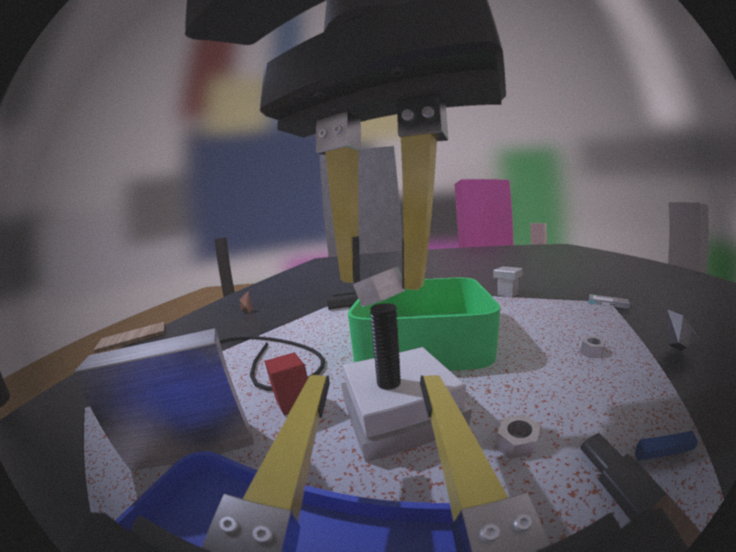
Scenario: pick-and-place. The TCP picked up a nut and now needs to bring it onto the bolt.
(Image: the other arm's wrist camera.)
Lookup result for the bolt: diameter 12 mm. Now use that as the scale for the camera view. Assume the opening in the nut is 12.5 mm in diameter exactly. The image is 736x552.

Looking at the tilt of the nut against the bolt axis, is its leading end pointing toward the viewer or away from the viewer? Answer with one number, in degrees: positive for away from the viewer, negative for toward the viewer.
-11
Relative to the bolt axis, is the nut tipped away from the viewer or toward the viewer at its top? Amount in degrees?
Away, 11 degrees
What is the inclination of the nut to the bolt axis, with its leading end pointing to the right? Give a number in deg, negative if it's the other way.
17
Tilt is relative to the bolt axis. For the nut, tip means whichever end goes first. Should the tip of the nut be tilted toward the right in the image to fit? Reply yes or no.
no
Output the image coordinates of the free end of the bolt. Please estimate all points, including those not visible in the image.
x=383, y=306
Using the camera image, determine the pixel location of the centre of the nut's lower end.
x=385, y=297
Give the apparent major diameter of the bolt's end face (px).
27 px
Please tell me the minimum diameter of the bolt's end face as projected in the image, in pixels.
8 px
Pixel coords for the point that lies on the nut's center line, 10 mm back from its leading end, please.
x=376, y=275
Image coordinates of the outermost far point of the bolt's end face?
x=382, y=303
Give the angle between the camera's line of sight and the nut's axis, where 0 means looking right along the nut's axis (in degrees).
85 degrees
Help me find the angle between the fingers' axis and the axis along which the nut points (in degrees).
24 degrees
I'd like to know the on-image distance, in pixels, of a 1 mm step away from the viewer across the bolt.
0.7
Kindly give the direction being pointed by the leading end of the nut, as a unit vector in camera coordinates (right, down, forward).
[0.37, 0.93, 0.00]
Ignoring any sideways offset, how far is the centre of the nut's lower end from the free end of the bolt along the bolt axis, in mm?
4 mm
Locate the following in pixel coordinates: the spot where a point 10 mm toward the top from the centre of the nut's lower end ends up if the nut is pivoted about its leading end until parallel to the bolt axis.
x=383, y=274
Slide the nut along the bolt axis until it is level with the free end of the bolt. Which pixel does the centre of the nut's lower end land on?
x=385, y=305
